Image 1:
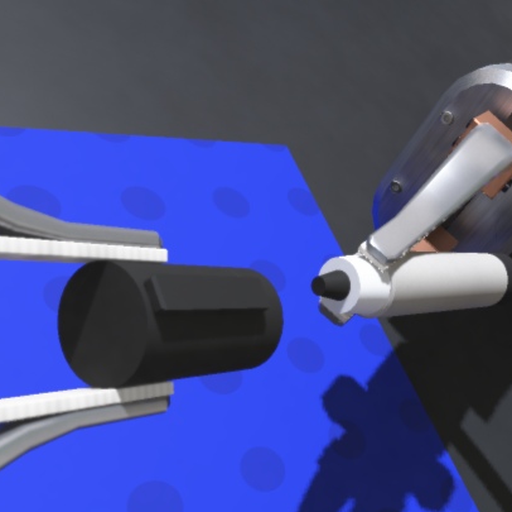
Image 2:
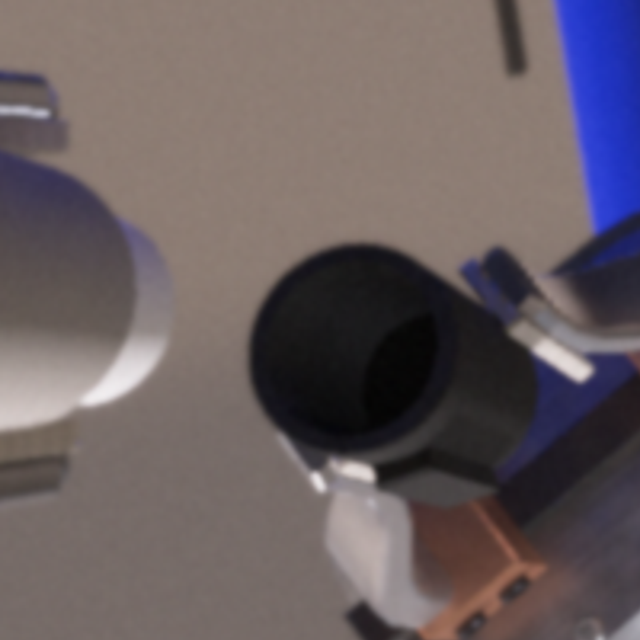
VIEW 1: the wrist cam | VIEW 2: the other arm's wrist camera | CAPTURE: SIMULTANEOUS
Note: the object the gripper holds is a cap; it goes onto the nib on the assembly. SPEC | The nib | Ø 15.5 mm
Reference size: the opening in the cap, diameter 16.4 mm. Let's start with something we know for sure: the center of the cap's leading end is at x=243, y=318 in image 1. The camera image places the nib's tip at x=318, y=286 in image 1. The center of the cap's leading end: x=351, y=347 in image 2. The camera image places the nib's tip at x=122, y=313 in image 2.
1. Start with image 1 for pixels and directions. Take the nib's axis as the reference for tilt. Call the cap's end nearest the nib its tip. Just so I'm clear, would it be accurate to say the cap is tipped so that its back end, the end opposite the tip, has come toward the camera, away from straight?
Yes
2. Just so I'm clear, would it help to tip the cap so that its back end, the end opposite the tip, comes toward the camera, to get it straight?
No
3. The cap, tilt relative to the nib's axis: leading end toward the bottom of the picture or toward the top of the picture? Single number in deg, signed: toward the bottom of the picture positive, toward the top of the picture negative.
+2
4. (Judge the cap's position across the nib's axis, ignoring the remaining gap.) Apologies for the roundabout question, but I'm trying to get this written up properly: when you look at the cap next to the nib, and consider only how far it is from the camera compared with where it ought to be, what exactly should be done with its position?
Move it farther from the camera
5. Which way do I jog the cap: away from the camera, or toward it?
away
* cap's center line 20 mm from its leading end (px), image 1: x=161, y=322
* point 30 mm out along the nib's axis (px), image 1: x=214, y=289
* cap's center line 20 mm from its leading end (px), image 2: x=416, y=378
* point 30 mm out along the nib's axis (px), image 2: x=258, y=334
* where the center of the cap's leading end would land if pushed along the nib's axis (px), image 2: x=238, y=330
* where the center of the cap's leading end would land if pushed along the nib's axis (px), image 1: x=341, y=310
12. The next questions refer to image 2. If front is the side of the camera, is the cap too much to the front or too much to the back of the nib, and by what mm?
Too much to the front, 9.1 mm.
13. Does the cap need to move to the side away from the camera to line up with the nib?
Yes
